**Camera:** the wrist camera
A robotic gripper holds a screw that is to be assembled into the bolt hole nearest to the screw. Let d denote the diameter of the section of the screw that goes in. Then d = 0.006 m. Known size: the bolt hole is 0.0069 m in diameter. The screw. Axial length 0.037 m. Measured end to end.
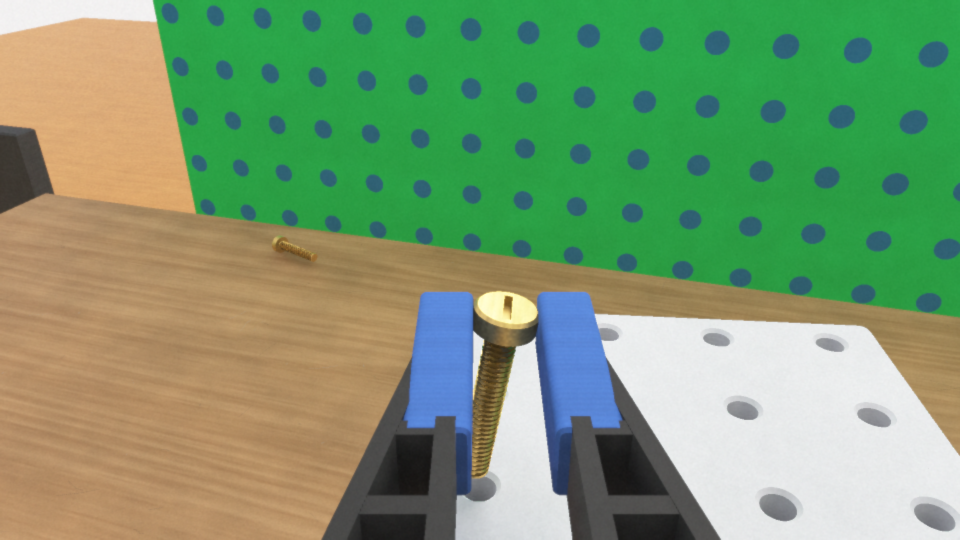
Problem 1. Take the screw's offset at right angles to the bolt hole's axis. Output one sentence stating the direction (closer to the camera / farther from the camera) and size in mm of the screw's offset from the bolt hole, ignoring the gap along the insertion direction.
The screw is 1 mm closer to the camera.
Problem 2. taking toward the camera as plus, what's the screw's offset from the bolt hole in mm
+1 mm
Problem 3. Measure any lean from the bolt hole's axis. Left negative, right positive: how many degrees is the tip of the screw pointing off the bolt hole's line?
-9°
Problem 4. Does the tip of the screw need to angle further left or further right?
Further right
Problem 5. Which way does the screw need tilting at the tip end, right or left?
Right
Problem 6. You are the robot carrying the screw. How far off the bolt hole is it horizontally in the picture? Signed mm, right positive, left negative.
-1 mm
